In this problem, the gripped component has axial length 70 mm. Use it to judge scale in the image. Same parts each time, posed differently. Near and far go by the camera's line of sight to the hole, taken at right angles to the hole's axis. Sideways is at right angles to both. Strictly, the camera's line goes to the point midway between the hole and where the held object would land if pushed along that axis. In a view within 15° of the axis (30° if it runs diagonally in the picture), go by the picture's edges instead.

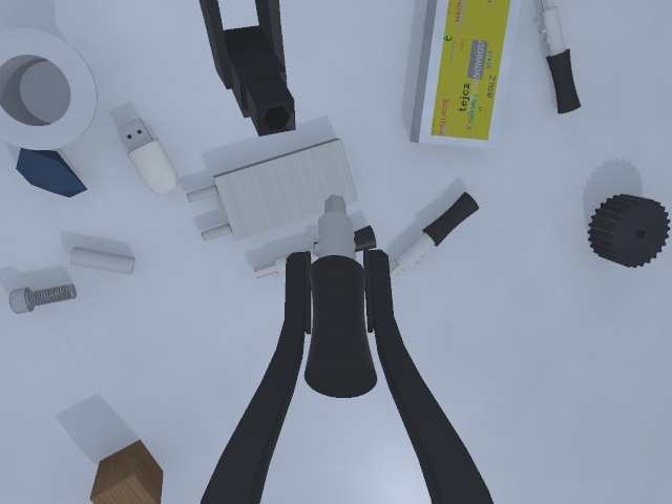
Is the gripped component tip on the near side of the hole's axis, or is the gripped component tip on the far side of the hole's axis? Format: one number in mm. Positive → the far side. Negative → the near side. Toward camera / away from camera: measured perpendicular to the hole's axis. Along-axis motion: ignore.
28.4
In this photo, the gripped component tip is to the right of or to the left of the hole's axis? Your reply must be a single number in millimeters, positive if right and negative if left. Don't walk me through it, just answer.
3.6
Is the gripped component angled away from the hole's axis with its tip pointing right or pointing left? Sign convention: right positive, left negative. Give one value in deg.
12
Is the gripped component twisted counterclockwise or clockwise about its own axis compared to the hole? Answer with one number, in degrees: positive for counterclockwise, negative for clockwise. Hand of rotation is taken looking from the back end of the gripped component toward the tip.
-15
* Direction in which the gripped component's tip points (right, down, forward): [-0.02, -0.55, 0.84]
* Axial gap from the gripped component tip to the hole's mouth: 10.3 mm

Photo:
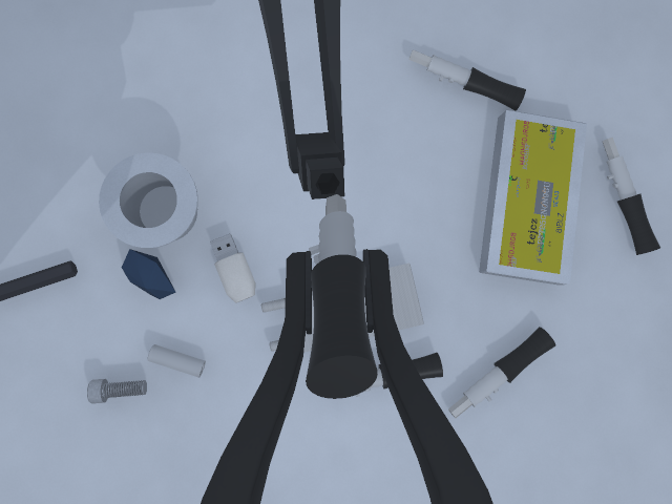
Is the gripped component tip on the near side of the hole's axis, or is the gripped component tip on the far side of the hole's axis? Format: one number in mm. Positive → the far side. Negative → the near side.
3.6
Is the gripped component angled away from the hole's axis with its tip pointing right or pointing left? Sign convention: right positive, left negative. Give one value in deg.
11
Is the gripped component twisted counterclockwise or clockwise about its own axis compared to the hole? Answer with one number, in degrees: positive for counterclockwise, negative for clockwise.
21
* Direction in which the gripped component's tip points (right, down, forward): [-0.02, -0.55, 0.84]
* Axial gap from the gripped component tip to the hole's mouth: 8.8 mm

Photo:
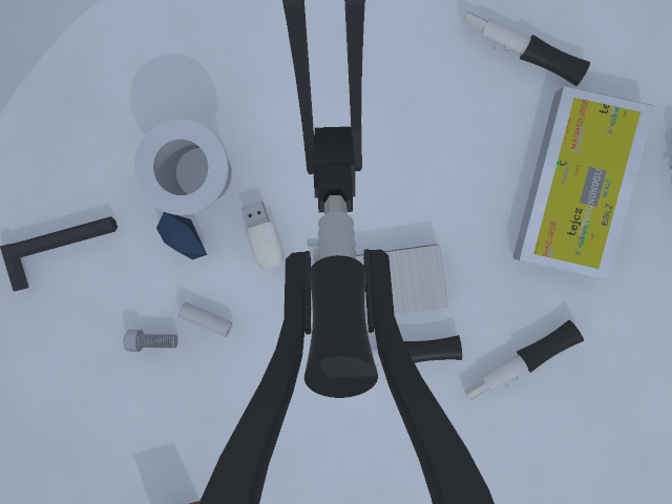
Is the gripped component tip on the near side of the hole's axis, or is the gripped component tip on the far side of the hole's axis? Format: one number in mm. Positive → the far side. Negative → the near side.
0.0
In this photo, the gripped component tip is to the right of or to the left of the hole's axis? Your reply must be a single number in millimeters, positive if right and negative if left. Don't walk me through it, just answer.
0.0
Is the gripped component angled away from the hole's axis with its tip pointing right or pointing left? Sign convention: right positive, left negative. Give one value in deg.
0
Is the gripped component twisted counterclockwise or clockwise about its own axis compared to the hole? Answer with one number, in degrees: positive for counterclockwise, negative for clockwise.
0
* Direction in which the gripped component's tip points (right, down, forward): [-0.02, -0.55, 0.84]
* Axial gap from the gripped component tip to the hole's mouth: 2.7 mm

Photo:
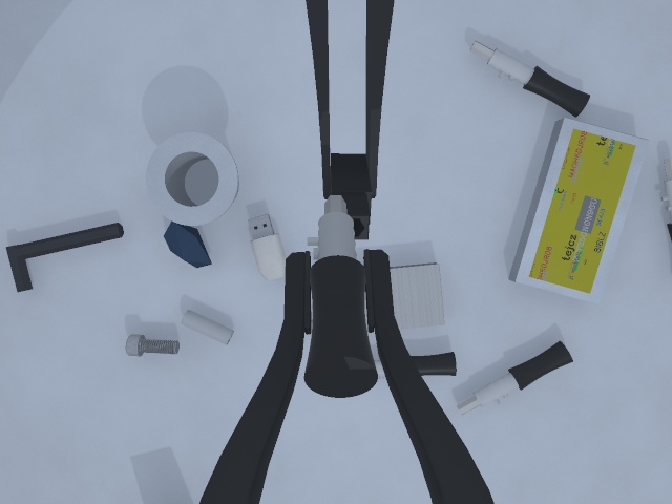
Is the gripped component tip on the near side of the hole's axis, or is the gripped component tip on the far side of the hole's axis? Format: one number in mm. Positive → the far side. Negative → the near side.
-11.8
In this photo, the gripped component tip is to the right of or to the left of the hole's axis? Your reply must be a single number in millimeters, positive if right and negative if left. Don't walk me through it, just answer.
-4.9
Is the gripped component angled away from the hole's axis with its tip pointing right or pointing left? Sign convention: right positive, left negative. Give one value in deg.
0
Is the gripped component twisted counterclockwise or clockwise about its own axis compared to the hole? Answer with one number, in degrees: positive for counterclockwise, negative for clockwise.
0
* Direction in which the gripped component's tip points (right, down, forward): [-0.02, -0.55, 0.84]
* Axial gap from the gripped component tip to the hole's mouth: 4.9 mm

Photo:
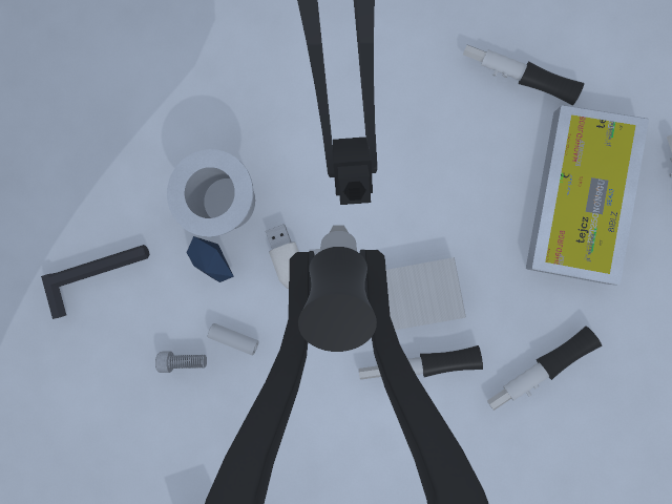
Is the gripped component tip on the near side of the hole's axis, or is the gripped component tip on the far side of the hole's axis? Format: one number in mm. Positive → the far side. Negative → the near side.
5.5
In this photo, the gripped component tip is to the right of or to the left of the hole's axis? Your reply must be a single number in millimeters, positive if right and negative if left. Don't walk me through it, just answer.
-6.1
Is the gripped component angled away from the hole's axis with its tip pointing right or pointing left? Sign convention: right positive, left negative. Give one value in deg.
0
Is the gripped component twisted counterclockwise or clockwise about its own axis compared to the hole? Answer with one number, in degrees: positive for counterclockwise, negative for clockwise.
-3
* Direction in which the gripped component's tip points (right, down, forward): [0.01, -0.26, 0.97]
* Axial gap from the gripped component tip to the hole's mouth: 21.6 mm

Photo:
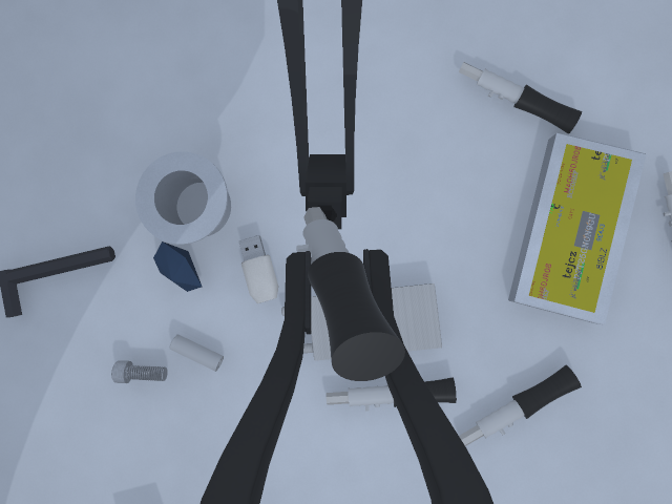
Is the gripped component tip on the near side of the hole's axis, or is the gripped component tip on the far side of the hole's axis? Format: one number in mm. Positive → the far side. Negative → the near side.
-1.0
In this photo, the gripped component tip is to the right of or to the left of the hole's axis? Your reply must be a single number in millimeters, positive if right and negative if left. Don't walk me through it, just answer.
-3.2
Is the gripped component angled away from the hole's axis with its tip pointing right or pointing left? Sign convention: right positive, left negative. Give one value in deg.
-11
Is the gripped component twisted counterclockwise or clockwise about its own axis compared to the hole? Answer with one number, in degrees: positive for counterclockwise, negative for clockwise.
1
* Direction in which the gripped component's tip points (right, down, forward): [-0.18, -0.43, 0.88]
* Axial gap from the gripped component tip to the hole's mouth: 3.3 mm
